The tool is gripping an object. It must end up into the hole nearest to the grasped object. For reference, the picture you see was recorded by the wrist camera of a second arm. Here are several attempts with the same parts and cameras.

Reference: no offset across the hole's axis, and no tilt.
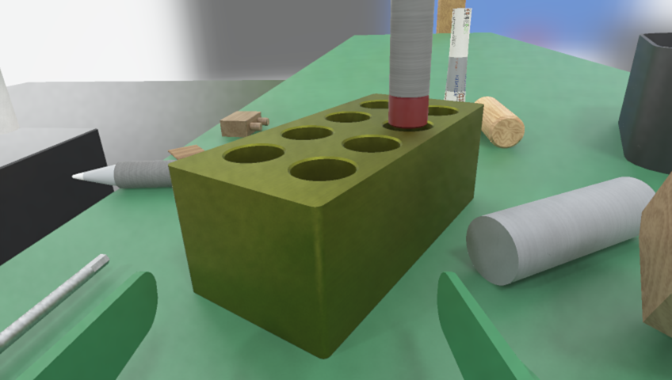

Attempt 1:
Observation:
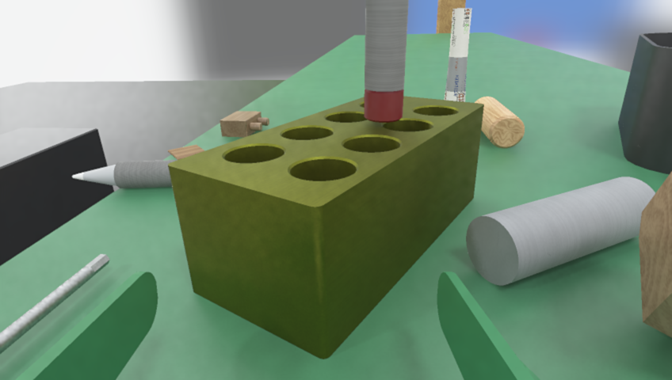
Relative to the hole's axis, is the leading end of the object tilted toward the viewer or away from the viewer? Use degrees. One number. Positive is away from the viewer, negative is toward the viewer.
+1
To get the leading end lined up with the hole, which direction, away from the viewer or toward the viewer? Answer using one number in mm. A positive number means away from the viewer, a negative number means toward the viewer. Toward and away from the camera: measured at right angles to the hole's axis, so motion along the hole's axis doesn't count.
-1
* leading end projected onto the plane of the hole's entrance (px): (383, 123)

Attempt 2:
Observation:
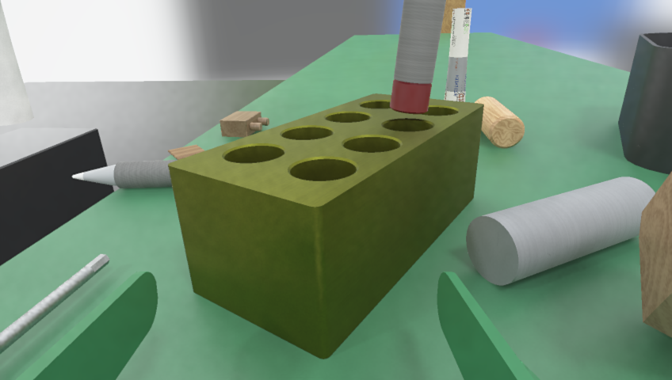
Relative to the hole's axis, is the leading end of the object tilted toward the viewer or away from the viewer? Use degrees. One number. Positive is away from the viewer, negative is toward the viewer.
-2
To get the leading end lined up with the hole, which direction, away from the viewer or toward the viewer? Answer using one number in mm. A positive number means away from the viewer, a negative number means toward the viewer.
-8
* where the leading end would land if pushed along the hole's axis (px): (407, 120)

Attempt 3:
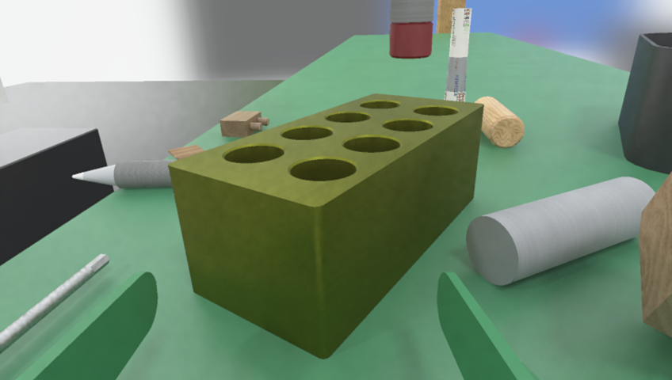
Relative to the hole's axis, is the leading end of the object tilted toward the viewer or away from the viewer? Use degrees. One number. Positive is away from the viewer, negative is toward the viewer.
0
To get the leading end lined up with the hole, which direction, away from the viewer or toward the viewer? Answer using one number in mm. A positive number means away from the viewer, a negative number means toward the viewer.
+2
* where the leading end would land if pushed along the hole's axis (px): (407, 125)
